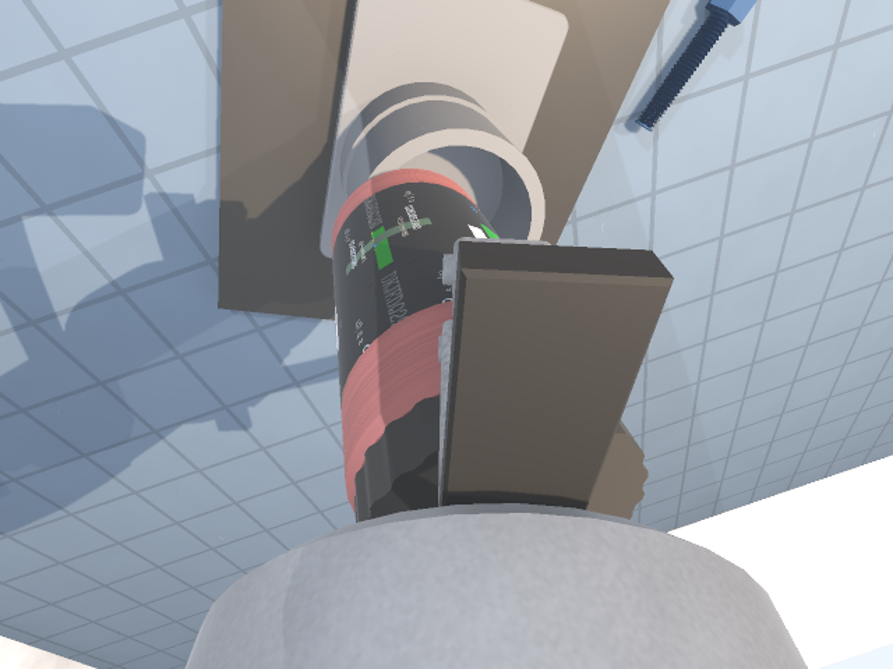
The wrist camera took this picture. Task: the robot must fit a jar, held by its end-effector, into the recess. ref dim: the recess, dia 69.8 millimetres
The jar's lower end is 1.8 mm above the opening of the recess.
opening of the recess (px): (451, 231)
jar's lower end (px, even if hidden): (408, 243)
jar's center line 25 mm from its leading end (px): (419, 272)
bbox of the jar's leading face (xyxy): [336, 172, 476, 302]
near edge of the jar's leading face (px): (380, 178)
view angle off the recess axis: 30 deg
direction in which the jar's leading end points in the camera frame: [-0.21, -0.58, 0.79]
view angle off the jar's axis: 26 deg
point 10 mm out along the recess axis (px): (457, 242)
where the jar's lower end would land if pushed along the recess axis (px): (408, 240)
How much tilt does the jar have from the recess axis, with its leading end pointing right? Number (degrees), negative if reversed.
-1
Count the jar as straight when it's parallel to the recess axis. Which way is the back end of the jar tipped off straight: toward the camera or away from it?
The back end is tipped toward the camera.
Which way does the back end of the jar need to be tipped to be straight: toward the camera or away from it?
The back end needs to be tipped away from the camera.
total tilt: 3 deg
